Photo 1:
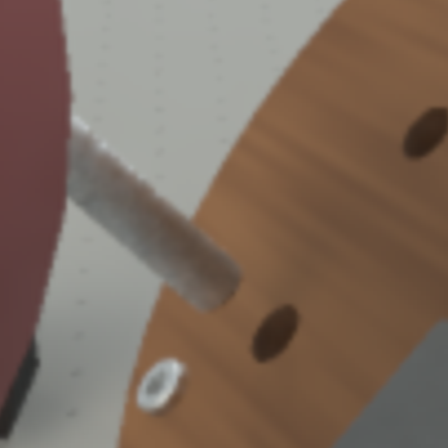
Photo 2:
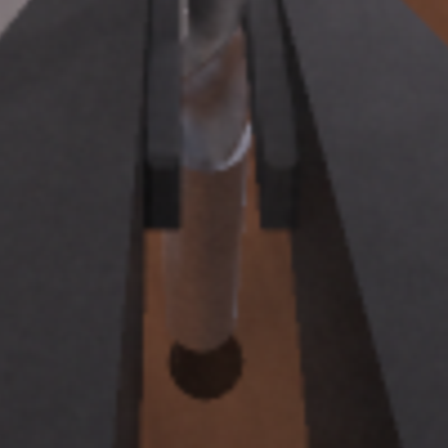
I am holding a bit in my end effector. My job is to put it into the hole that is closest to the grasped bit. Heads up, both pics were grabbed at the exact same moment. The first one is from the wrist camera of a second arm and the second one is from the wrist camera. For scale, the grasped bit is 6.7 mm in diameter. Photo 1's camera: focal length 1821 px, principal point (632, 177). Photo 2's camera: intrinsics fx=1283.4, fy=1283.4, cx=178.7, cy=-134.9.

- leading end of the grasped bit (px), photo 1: (222, 291)
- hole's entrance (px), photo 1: (274, 333)
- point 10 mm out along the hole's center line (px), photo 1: (210, 288)
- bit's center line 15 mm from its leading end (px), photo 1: (127, 206)
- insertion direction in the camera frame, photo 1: [0.58, 0.54, 0.61]
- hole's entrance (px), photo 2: (205, 361)
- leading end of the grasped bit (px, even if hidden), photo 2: (200, 318)
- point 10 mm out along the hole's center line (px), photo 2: (199, 326)
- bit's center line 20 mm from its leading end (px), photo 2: (203, 217)
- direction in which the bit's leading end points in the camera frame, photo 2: [0.00, 0.67, 0.74]
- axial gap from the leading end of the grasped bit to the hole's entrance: 8 mm
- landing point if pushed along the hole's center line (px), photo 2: (205, 345)
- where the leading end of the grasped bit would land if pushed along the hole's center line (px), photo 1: (272, 325)
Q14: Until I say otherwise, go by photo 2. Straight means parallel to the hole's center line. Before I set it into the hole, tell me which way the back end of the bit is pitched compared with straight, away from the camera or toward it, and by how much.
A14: Away from the camera by 3°
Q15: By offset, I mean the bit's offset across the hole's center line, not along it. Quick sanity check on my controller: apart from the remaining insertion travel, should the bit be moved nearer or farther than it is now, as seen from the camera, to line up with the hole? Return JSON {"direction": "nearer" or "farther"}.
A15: {"direction": "nearer"}
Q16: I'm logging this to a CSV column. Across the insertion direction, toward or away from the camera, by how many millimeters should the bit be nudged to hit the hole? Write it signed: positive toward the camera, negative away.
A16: 1
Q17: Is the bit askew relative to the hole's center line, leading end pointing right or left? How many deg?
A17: 5° left
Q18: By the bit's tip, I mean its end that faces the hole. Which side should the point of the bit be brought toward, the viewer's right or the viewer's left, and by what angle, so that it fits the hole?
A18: The viewer's right, 5°
